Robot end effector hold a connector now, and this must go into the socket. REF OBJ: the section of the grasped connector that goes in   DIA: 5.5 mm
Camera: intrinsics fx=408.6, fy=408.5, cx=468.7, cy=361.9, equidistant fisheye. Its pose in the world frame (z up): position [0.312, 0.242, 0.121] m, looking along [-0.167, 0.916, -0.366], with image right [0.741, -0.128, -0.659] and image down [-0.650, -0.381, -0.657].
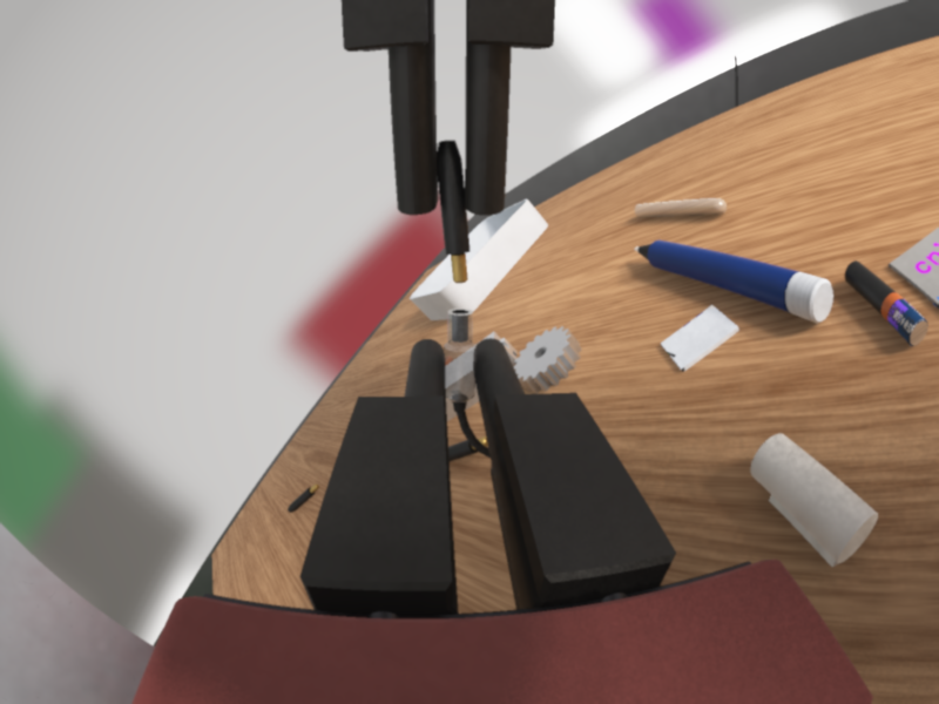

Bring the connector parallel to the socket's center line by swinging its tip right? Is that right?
no

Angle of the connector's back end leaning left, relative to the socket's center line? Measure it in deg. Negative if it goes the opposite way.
+6

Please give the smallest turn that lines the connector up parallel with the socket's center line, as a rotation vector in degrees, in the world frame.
[1, 6, -1]

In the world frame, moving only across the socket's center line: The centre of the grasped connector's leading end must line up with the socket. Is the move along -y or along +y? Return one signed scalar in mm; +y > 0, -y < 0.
+1.3

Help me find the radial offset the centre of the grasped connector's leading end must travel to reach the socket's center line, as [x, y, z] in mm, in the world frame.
[0.1, 1.3, -0.1]

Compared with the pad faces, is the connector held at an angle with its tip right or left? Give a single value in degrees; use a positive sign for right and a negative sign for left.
+6

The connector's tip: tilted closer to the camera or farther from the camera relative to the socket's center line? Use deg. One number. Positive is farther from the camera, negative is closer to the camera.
0

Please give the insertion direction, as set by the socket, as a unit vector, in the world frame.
[-0.68, 0.00, -0.74]
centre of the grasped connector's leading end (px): (460, 282)
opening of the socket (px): (460, 311)
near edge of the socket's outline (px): (460, 314)
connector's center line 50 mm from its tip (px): (447, 144)
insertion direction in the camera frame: [-0.01, 0.92, 0.38]
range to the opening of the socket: 15.3 cm
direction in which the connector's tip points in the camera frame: [0.09, 0.92, 0.38]
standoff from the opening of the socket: 11.5 mm
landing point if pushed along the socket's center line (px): (460, 312)
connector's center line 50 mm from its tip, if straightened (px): (462, 144)
